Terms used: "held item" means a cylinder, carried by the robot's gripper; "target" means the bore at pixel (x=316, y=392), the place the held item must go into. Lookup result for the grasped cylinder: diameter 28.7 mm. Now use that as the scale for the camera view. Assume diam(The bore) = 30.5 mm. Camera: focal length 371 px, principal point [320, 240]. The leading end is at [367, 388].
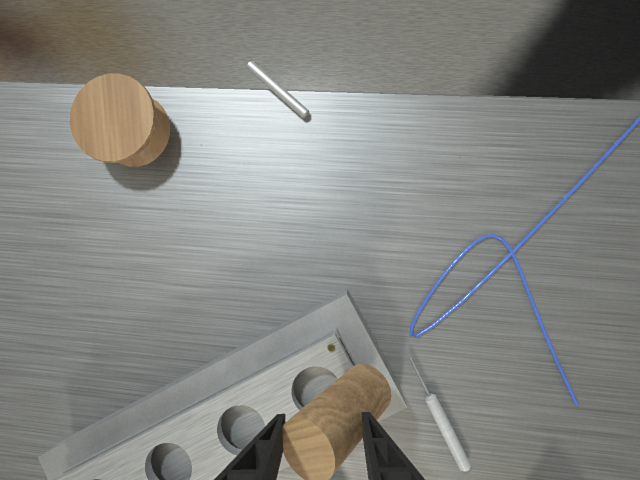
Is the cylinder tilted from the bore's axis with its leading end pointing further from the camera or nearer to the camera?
Nearer
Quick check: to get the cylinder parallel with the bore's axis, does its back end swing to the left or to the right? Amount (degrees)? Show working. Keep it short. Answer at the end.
Leading end at [367, 388]
50 mm back along its center line: [319, 437]
If it were straight, that would be at [371, 431]
The difference has a component of 50.9 px to the left
At about 2.28 px/mm, that's 50.9 / 2.28 = 22.3 mm
Its back end leans asin(22.3 / 50) = 26° that way, so its leading end points to the right
=> 26° right
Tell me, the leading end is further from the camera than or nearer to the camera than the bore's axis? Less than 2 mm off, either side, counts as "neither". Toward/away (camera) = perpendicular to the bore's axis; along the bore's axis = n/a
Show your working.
Leading end at [367, 388], bore at [316, 392]
Gap along the axis ≈ 9.5 mm
Pushed straight in, it lands at [366, 382]
Its miss has a component of 15.8 px nearer to the camera
Scale that way ≈ 1.7 px/mm
Offset = 15.8 / 1.7 = 9.3 mm
=> Nearer
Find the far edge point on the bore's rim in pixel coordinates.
[314, 417]
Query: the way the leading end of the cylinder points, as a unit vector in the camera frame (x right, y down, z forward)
[0.54, -0.10, 0.83]
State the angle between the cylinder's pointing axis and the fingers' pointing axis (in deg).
31
